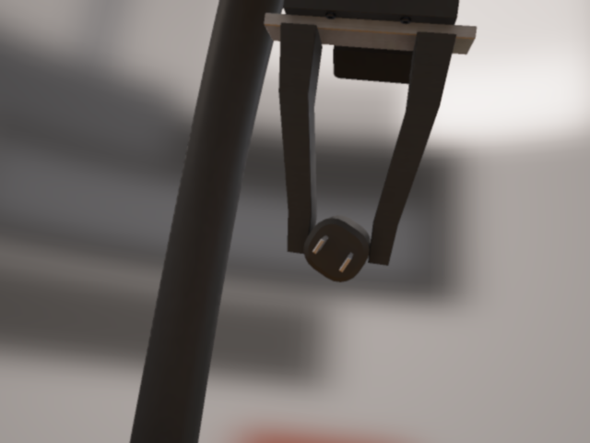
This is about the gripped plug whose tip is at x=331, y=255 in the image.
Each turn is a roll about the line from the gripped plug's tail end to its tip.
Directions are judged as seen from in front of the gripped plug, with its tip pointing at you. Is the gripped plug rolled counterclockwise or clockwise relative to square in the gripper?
Clockwise
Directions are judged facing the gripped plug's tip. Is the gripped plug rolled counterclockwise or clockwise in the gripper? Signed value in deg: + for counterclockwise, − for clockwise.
-27
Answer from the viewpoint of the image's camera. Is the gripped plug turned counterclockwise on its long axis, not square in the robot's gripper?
No
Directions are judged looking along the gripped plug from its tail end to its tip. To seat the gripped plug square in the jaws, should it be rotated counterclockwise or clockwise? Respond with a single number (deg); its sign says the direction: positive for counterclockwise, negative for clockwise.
-27
